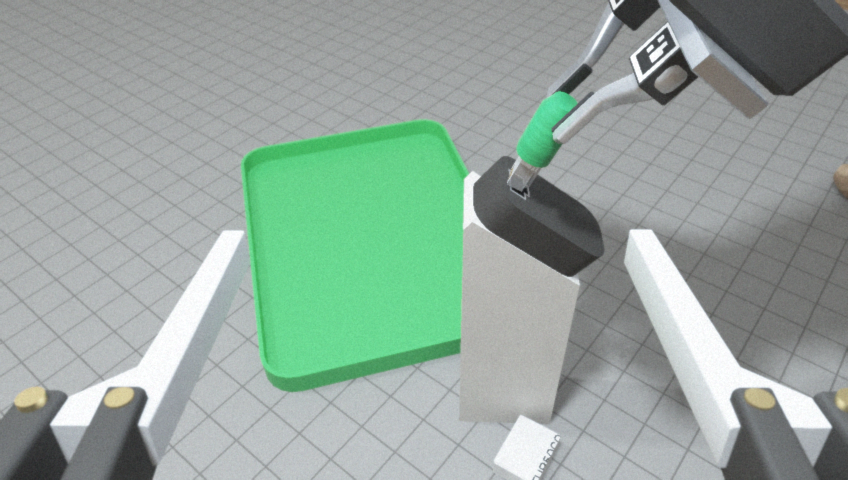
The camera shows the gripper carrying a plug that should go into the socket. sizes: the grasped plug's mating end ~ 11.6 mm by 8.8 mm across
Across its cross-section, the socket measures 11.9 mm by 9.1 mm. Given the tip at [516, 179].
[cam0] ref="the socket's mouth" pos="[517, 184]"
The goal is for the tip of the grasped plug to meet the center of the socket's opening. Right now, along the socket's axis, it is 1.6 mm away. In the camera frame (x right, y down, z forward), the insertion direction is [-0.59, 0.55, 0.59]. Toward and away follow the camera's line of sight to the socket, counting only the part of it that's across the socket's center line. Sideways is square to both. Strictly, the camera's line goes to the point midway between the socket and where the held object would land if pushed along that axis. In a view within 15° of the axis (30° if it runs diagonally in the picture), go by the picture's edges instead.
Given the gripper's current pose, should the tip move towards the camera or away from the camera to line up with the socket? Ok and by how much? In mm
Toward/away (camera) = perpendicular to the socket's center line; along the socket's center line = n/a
Away, 1 mm
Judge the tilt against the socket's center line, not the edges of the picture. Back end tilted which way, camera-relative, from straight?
Toward the camera.
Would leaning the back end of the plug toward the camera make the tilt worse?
Yes
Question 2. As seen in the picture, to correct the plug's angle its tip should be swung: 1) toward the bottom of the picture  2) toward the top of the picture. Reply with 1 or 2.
2
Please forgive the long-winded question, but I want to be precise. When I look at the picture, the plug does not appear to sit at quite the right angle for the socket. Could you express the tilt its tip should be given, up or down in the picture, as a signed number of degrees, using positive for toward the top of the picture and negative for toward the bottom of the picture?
+12°
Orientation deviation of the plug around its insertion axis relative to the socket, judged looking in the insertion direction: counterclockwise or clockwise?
clockwise
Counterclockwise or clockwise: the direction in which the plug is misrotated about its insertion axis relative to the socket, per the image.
clockwise
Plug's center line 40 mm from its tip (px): [565, 103]
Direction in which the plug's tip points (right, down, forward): [-0.33, 0.62, 0.72]
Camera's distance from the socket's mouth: 26.1 cm
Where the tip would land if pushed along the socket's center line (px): [513, 182]
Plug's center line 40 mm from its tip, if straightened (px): [590, 112]
